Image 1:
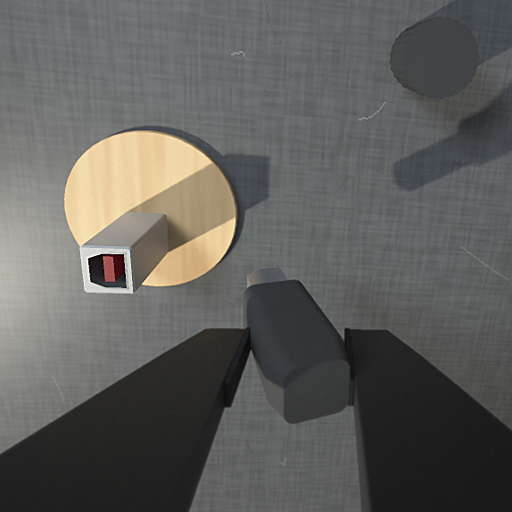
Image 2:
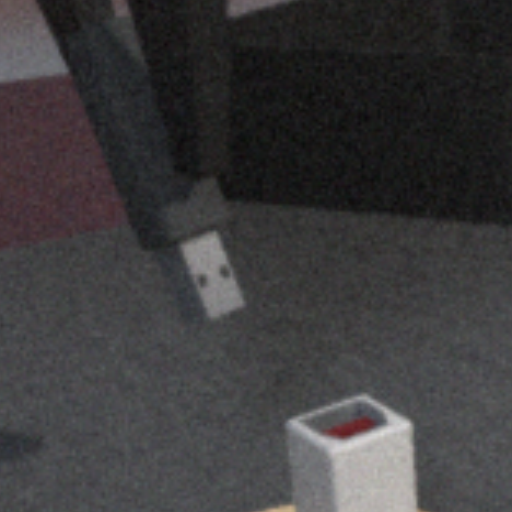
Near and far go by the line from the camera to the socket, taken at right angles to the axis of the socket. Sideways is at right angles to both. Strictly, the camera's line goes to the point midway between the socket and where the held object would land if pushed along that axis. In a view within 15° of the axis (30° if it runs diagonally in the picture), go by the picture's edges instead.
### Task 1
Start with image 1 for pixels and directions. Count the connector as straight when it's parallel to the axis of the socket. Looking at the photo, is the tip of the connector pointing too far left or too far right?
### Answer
It's pointing too far left.

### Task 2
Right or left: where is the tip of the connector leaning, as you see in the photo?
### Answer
left

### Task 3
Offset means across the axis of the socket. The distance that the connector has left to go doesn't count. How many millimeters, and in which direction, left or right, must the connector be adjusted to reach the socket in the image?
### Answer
31 mm, left

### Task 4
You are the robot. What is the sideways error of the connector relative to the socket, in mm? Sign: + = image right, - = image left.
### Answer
+31 mm

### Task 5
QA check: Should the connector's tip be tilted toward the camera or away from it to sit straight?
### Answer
The tip should be tilted 16° toward the camera.

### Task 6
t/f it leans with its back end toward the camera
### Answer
true
